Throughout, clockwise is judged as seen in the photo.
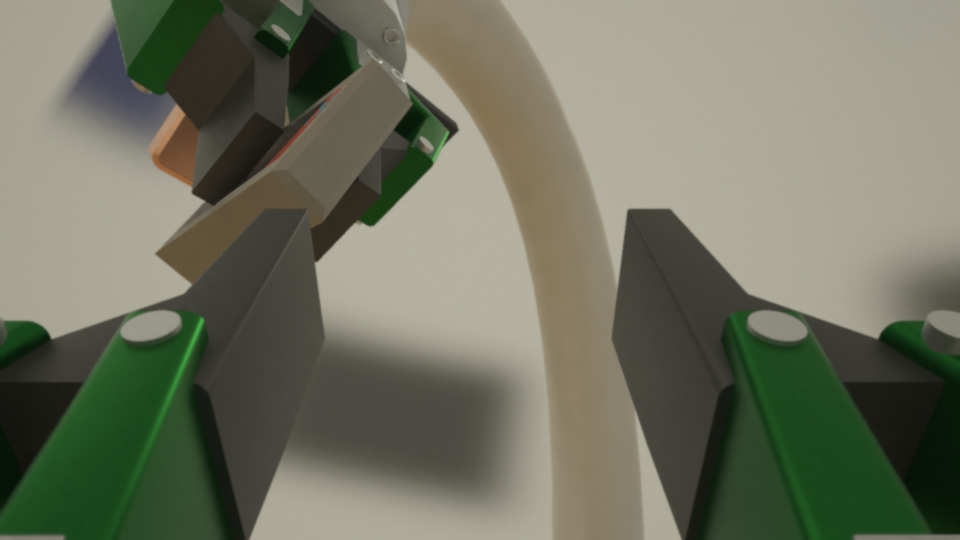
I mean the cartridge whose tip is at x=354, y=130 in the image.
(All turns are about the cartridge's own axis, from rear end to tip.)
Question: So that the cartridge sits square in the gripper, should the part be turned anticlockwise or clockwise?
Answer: anticlockwise
